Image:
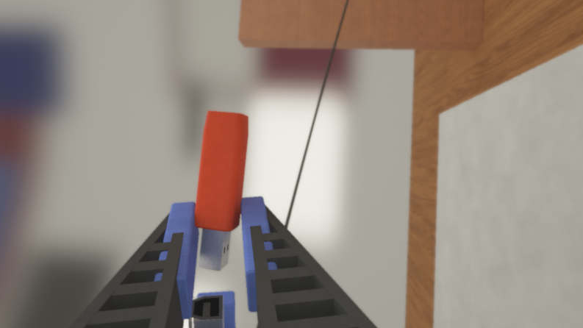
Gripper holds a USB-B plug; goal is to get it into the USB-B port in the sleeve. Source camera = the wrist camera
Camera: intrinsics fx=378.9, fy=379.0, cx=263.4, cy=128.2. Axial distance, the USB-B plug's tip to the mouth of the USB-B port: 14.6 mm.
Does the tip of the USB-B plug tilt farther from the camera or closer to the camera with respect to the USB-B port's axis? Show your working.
If it were straight, the USB-B plug would be seen about 57° from end-on
It's seen about 73° from end-on
Its tail end leans 73 - 57 = 16° farther from the camera, so its tip points closer to the camera
So: closer
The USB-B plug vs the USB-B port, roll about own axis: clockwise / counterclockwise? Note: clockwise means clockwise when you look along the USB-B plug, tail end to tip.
clockwise
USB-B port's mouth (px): (206, 307)
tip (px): (212, 265)
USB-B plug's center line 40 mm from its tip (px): (226, 136)
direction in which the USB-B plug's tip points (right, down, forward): [-0.10, 0.99, -0.06]
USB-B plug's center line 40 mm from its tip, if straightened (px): (209, 140)
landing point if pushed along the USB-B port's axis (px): (213, 306)
